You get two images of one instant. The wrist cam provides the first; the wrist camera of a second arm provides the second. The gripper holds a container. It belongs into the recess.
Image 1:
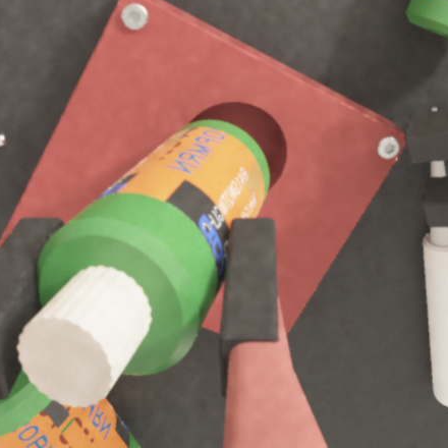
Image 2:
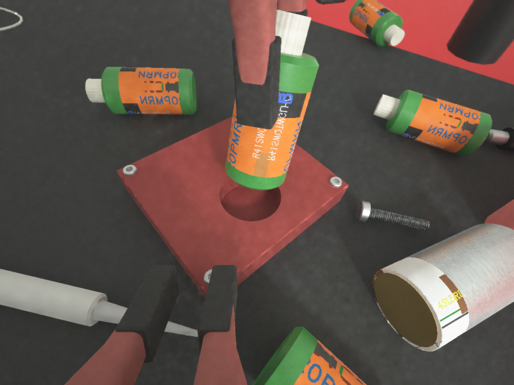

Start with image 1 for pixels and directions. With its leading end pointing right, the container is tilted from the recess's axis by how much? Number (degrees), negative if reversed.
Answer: 20
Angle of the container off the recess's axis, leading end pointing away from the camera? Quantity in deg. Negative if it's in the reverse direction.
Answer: 2
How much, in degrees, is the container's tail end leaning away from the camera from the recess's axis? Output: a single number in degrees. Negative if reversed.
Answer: -2
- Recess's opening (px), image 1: (233, 154)
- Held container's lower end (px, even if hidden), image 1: (217, 170)
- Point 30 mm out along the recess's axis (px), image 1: (241, 203)
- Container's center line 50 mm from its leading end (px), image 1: (127, 283)
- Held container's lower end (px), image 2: (254, 175)
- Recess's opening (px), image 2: (250, 194)
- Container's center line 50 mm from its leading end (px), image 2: (278, 67)
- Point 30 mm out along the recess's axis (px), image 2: (254, 153)
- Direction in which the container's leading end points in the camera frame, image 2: [-0.19, 0.81, 0.56]
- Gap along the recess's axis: 9.9 mm
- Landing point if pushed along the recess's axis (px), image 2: (253, 187)
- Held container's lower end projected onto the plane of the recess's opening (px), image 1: (215, 156)
